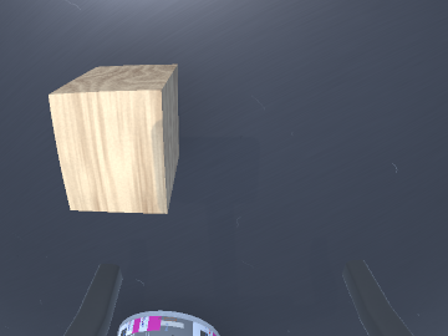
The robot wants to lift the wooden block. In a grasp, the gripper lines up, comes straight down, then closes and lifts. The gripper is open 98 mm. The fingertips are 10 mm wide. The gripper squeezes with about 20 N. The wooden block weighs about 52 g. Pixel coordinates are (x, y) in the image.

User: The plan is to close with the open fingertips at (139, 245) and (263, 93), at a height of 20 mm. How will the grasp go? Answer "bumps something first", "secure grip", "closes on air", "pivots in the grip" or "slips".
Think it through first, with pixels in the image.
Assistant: Way in: clear.
Between the pads: nothing. They close 3 mm to the side of it.
Answer: closes on air
